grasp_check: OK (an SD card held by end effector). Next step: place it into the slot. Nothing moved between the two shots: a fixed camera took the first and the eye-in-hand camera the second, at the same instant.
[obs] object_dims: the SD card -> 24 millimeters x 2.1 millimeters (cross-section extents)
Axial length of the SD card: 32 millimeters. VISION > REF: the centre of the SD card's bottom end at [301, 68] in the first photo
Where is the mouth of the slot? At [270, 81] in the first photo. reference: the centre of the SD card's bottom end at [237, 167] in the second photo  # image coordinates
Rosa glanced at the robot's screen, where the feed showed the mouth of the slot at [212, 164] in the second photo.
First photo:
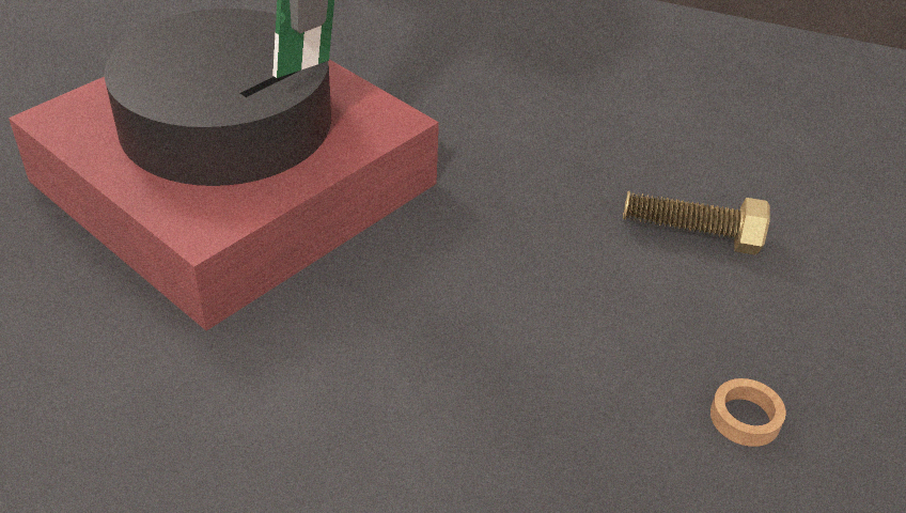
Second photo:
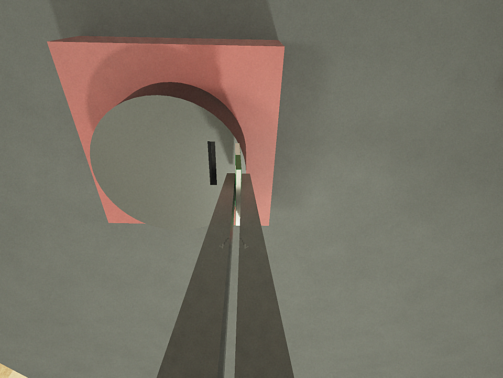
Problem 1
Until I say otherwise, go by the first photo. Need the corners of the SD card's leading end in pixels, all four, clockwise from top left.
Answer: [272, 75], [325, 58], [328, 61], [276, 78]

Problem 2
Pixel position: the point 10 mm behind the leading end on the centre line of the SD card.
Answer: [303, 42]

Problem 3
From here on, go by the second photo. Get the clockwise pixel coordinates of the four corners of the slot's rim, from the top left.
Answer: [207, 141], [215, 141], [217, 185], [210, 184]

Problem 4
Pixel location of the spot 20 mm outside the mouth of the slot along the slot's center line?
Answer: [207, 185]

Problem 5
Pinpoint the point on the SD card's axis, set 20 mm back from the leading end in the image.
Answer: [237, 185]

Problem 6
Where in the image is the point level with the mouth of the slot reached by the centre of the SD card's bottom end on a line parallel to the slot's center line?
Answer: [237, 157]

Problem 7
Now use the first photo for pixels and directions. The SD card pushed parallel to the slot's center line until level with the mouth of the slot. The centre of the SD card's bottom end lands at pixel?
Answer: [303, 92]

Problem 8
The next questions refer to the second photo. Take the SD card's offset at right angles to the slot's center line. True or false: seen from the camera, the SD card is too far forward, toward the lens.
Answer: True

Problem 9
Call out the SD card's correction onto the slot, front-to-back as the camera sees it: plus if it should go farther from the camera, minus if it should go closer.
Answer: +5.8 mm

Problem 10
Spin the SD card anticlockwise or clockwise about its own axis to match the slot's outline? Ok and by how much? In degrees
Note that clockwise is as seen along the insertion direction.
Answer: 0 deg

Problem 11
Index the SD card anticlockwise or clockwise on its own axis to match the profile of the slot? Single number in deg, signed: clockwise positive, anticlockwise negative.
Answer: 0

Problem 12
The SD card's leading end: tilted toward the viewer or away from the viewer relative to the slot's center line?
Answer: away

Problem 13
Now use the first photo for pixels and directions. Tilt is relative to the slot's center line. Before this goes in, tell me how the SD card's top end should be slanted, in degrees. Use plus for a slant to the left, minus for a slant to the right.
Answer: +8°
